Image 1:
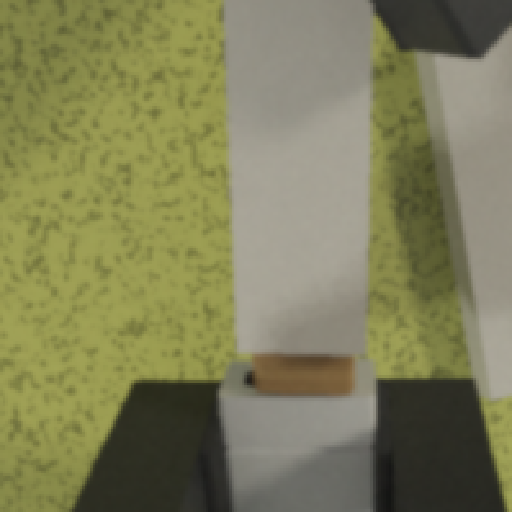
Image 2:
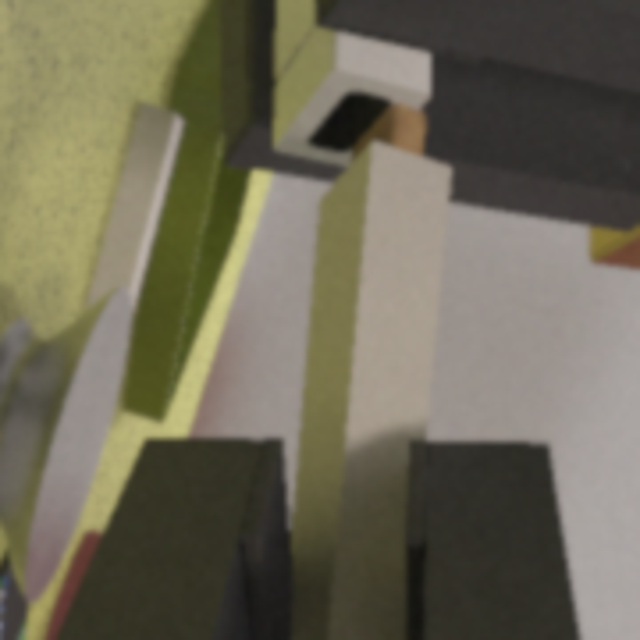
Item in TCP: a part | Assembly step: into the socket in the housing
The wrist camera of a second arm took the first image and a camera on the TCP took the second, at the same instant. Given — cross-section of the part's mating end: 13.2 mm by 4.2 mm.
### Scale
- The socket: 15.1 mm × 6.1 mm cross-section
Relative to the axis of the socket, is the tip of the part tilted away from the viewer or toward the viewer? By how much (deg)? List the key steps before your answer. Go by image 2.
If it were straight, the part would be seen about 64° from end-on
It's seen about 60° from end-on
Its back end leans 64 - 60 = 4° toward the viewer, so its tip points away from the viewer
So: 4 degrees away

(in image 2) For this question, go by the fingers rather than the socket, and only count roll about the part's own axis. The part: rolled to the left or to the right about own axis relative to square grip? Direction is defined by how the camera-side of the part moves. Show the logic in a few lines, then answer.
Across its tip, its midline runs from [372, 127] to [402, 137]
Square in the fingers, that would run from [370, 131] to [404, 133]
So it's rolled about 27° to the right
So: right

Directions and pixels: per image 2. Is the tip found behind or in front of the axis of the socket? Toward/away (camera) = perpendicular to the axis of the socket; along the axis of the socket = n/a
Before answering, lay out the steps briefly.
Image 2: tip at [387, 132], socket at [348, 123]
Image 1: tip at [304, 388], socket at [299, 377]
Let g be the gap along the axis, d the offset away from image 2's camera, and s the offset to the right in image 2
s ≈ 4.6 mm
In image 2 it looks 0.8 mm out along the axis: 0.9 g + 0.44 d - 0.01 s = 0.8
In image 1 it looks 0.6 mm across the axis (right is positive): -0.95 d + 0.3 s = 0.6
Solving: g = 0.5 mm, d = 0.8 mm
So: behind

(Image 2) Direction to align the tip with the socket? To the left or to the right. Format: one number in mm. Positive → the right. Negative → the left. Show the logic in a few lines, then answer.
Tip at [387, 132], socket at [348, 123]
Gap along the axis ≈ 0.5 mm
Pushed straight in, it lands at [387, 128]
Its miss has a component of 39.3 px to the right
Scale that way ≈ 8.47 px/mm
Offset = 39.3 / 8.47 = 4.6 mm
So: -4.6

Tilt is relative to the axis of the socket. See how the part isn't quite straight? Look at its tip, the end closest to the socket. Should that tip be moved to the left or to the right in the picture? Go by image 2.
Left
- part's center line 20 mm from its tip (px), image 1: [303, 232]
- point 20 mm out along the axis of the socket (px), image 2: [345, 292]
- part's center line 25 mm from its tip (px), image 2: [369, 336]
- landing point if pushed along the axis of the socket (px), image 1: [305, 392]
